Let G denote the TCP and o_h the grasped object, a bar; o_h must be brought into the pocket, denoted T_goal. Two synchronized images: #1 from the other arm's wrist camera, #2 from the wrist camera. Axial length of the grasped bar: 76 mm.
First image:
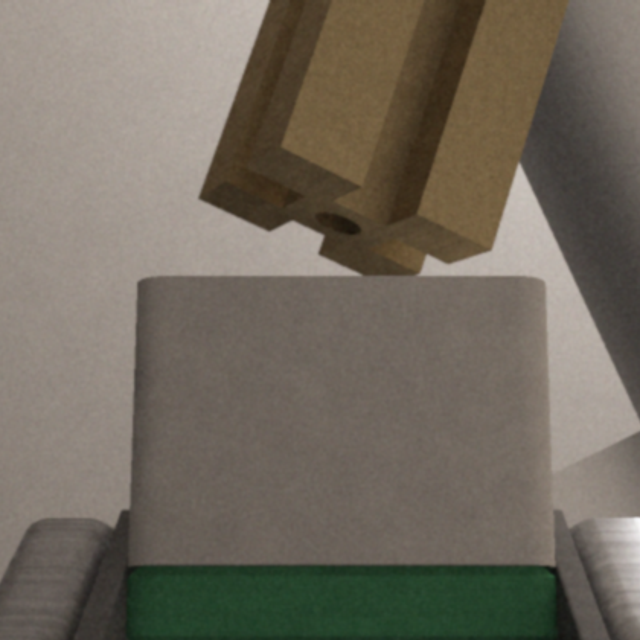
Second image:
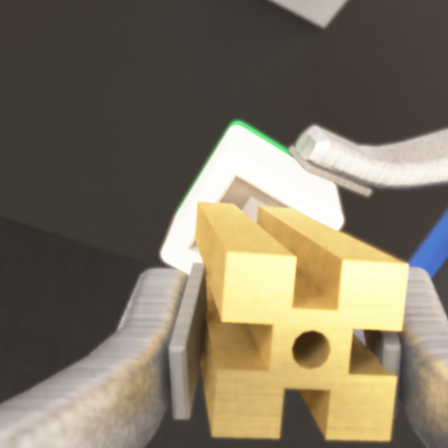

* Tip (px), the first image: [338, 223]
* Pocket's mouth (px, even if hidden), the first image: [341, 330]
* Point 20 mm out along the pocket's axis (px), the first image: [341, 108]
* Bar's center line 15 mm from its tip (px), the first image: [389, 71]
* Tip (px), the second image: [241, 252]
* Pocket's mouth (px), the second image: [251, 237]
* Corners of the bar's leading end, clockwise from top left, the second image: [197, 200], [292, 208], [284, 302], [189, 297]
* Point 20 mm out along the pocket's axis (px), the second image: [247, 275]
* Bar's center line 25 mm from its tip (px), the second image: [255, 272]
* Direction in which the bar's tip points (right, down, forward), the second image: [-0.17, -0.09, 0.98]
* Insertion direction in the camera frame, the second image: [-0.02, -0.35, 0.94]
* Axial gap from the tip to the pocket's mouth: 10 mm
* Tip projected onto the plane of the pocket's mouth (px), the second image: [243, 234]
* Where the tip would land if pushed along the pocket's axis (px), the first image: [338, 335]
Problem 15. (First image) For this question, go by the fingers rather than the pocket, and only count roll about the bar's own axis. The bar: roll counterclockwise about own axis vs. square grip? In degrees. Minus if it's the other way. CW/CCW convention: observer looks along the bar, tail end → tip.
-5
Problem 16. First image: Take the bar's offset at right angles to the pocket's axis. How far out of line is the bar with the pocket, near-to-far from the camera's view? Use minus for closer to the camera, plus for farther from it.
+2 mm
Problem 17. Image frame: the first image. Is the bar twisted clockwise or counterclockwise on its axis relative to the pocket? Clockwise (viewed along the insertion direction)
Counterclockwise
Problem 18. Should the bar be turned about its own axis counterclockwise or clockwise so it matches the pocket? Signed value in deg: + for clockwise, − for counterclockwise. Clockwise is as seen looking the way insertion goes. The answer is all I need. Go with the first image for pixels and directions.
+26
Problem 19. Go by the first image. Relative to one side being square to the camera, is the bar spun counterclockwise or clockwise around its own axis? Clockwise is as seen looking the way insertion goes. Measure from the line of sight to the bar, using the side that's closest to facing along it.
Counterclockwise
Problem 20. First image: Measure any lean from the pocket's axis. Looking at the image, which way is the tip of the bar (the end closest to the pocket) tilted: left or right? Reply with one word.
left
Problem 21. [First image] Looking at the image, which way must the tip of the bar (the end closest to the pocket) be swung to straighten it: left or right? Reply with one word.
right
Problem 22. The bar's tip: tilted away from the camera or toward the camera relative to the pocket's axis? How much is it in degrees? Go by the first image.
0 degrees
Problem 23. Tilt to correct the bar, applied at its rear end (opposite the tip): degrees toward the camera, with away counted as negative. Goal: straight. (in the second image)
-16°
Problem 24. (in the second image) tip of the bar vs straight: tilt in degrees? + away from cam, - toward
+16°
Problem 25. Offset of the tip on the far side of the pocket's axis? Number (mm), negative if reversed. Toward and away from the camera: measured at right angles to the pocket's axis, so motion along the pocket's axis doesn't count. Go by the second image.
0
